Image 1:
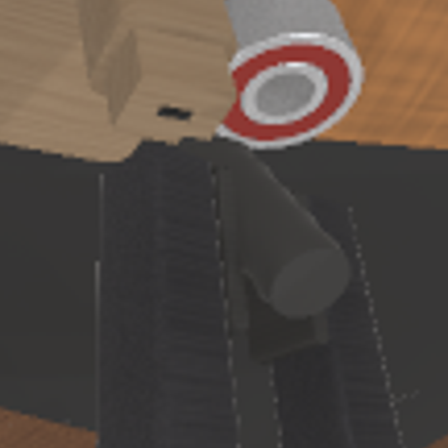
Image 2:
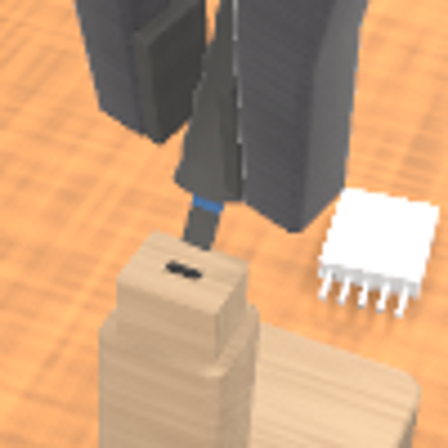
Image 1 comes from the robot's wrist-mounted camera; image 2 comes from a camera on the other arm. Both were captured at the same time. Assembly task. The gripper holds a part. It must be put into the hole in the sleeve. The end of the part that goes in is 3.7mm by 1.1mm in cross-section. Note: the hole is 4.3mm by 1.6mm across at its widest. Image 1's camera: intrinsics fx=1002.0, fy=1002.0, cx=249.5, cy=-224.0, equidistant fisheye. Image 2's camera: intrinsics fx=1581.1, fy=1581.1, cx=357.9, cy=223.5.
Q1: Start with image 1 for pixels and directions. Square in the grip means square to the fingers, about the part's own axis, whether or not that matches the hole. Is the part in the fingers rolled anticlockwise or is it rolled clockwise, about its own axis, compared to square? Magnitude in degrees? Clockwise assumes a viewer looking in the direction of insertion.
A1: Hard to tell from this view: probably between 20° clockwise and 30° anticlockwise. I'd look again from closer, or from another side.
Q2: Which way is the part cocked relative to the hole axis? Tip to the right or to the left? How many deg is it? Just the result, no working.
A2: 14° left
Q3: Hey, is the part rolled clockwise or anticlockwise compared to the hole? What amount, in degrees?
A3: Unclear from this view: somewhere between 19° clockwise and 31° anticlockwise. I'd look again from closer, or from another side.
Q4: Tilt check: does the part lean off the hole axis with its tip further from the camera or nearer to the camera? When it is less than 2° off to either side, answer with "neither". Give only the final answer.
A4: further
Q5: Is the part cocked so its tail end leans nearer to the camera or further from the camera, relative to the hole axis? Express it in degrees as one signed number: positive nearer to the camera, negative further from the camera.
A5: 16
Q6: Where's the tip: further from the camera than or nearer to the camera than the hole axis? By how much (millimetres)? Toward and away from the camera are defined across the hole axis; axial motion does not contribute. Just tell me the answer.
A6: 0.7 mm further
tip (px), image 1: x=192, y=141
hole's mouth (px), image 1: x=175, y=113
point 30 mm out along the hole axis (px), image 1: x=225, y=310
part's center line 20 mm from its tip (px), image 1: x=261, y=225
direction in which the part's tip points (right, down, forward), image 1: [-0.42, -0.16, 0.89]
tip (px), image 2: x=196, y=245
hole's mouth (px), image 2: x=183, y=270
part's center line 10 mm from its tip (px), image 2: x=216, y=170
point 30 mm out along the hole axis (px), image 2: x=194, y=69
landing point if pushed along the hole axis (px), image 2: x=194, y=273
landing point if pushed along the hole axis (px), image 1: x=185, y=114
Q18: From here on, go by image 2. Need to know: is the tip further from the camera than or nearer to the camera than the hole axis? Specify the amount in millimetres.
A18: 0.4 mm nearer
